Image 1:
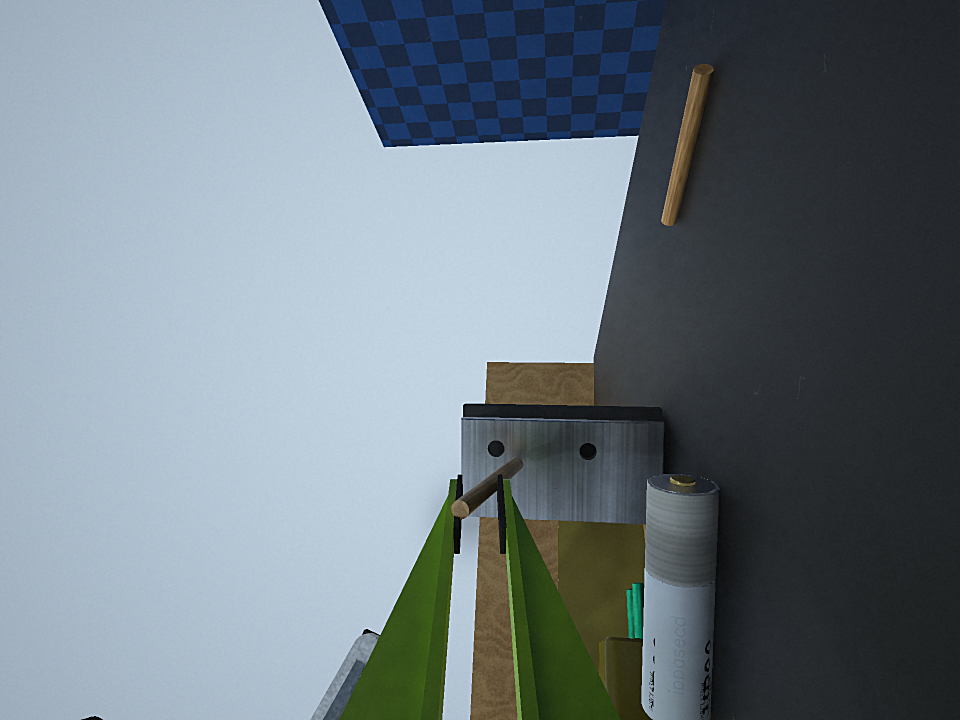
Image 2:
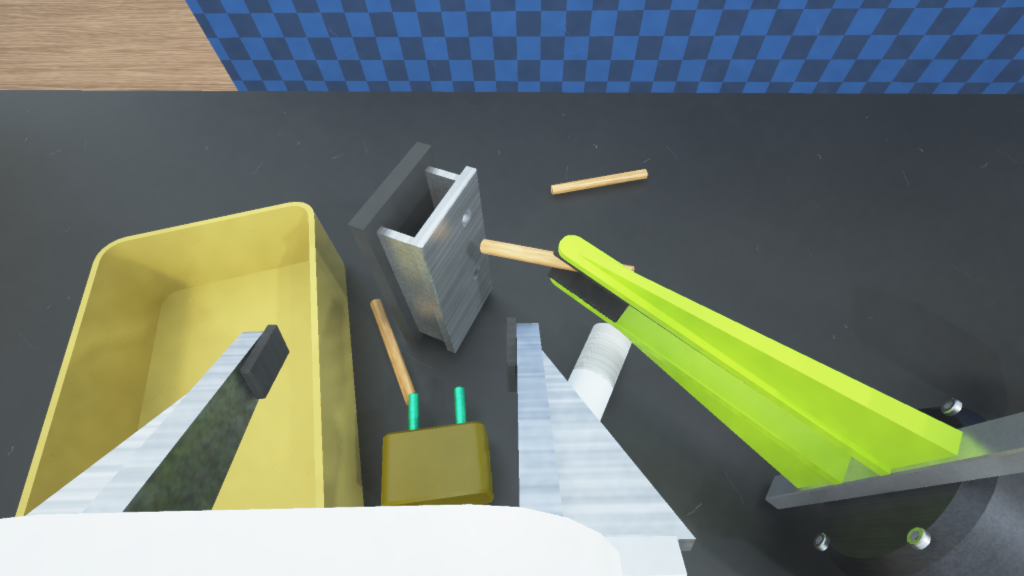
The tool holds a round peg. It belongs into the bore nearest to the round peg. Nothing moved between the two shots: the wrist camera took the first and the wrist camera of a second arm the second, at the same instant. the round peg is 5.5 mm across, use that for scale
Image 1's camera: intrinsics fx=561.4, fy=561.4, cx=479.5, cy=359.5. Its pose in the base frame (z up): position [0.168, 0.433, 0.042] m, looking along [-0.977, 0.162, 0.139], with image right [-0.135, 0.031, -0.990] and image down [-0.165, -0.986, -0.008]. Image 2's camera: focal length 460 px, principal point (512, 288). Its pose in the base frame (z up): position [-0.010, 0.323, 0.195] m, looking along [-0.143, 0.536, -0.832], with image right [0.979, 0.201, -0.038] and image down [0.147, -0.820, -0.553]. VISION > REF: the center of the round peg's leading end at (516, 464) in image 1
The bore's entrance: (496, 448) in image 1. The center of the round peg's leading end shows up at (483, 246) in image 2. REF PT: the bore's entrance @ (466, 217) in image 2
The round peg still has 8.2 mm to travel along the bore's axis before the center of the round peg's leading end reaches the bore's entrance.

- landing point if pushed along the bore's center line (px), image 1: (517, 459)
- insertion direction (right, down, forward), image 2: [-0.91, -0.33, 0.26]
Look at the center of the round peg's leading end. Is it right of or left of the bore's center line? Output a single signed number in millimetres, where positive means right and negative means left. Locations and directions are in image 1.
8.6
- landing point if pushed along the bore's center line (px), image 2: (464, 239)
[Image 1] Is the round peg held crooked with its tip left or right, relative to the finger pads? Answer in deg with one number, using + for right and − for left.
19.9
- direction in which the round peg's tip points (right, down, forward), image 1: [0.34, -0.05, 0.94]
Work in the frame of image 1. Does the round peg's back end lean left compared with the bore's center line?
yes
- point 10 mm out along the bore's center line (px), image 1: (493, 454)
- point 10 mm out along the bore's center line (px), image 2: (490, 225)
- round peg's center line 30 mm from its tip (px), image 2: (556, 259)
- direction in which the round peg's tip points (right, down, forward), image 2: [-0.88, -0.20, 0.42]
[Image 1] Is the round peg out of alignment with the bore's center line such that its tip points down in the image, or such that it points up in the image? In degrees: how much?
down, 0.2 degrees
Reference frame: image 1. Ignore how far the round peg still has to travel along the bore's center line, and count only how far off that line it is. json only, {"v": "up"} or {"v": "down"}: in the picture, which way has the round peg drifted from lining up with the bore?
{"v": "down"}
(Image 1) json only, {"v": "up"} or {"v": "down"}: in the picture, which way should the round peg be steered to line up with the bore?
{"v": "up"}
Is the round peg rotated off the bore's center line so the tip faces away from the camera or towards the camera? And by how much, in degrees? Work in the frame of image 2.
away, 9.5 degrees
